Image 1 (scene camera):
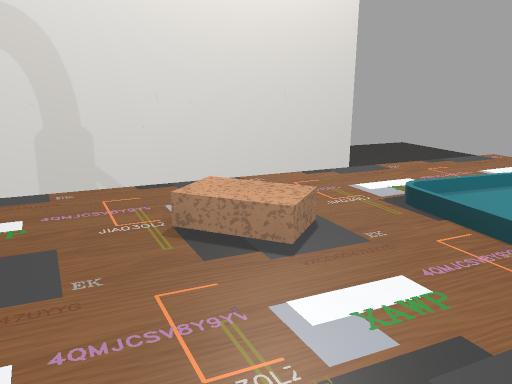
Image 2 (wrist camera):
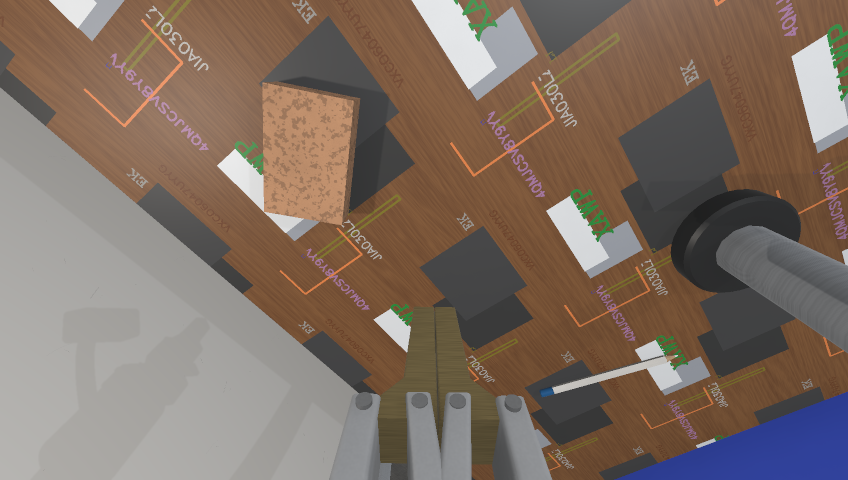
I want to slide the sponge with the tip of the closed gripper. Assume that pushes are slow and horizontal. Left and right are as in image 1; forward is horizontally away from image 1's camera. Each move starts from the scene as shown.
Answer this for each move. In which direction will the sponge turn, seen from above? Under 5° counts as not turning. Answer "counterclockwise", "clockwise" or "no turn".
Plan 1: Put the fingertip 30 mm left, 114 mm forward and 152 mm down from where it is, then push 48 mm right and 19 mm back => no turn
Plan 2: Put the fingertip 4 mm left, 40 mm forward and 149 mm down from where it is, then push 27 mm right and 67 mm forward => clockwise
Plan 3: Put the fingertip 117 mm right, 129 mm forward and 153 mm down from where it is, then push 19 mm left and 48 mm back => clockwise
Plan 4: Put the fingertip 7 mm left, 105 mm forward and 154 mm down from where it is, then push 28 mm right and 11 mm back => no turn
